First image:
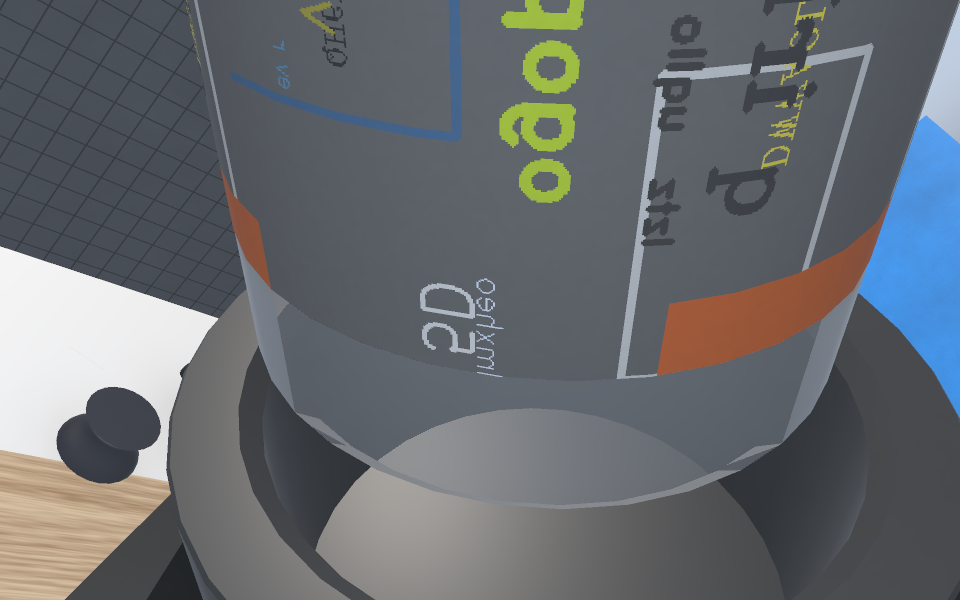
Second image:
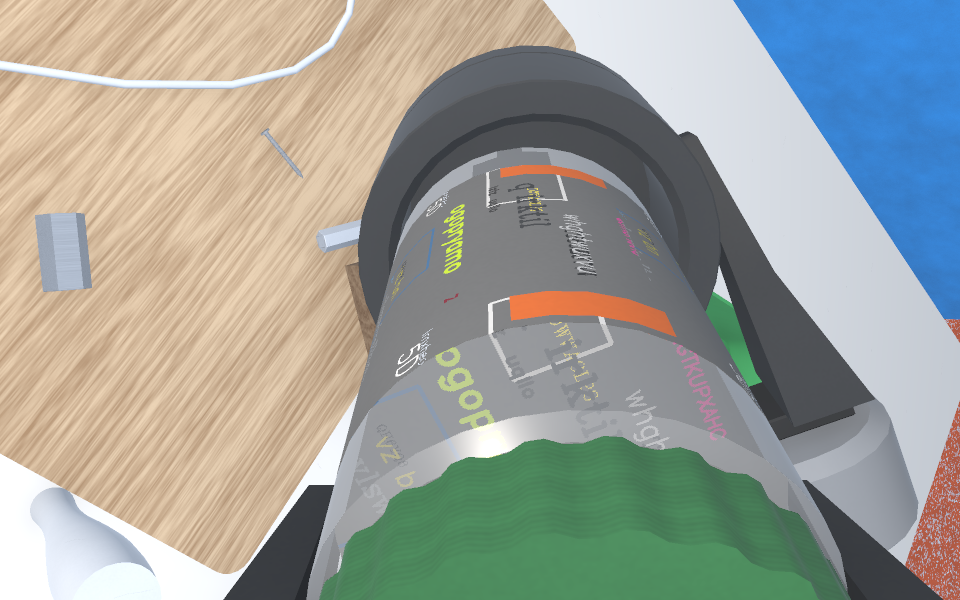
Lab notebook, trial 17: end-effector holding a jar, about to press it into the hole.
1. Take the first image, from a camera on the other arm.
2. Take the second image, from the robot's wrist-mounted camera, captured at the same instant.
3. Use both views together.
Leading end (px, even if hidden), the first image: [539, 303]
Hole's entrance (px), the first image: [559, 369]
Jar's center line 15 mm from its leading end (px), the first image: [546, 170]
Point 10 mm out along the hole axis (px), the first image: [565, 292]
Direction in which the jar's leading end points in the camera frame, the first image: [0.00, 0.81, 0.59]
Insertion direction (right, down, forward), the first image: [0.00, 0.80, 0.59]
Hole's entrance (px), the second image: [538, 264]
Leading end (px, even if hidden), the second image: [527, 275]
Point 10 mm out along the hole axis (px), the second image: [541, 283]
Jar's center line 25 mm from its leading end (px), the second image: [534, 329]
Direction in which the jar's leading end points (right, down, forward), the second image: [0.00, -0.42, 0.91]
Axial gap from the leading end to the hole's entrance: 7 mm
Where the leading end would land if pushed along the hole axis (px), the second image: [525, 261]
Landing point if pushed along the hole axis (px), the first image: [536, 358]
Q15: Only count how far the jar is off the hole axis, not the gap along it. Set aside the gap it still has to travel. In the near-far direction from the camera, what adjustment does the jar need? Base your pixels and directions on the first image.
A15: Move it nearer the camera.
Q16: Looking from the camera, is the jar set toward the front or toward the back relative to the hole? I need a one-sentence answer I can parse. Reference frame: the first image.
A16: It is set toward the back.
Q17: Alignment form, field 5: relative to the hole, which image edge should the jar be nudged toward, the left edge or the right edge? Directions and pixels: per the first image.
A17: Right edge
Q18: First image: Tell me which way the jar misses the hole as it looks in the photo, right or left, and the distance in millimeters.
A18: Left, 3 millimeters
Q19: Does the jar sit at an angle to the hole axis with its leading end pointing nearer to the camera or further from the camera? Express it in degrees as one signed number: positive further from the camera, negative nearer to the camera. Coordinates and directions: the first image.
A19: 0
